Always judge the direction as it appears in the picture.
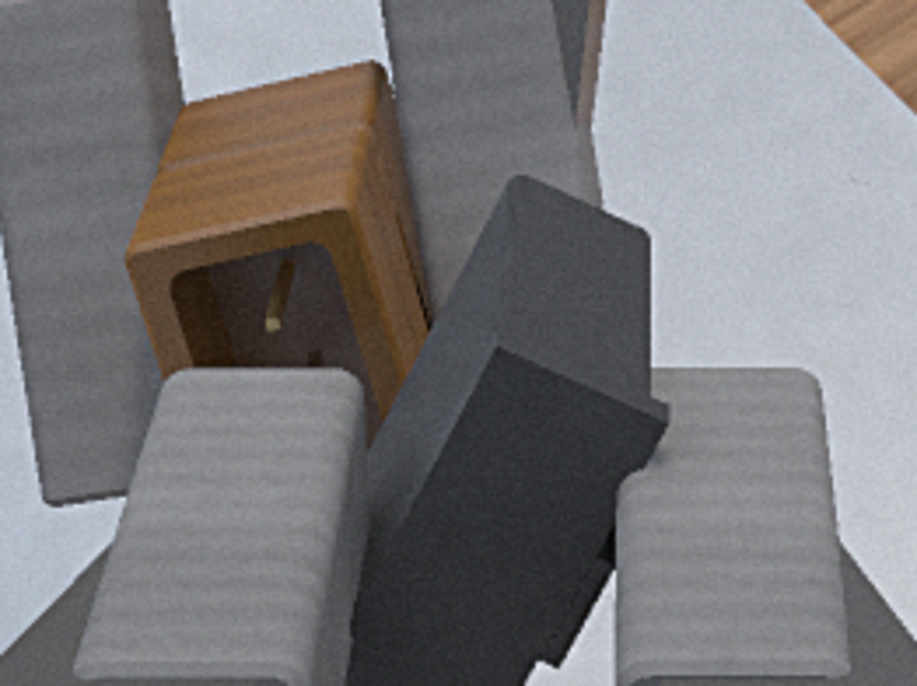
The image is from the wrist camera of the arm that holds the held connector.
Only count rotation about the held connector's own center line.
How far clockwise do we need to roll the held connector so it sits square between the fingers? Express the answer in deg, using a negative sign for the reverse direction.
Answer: -27
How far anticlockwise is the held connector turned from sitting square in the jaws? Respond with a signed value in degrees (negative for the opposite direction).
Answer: -27
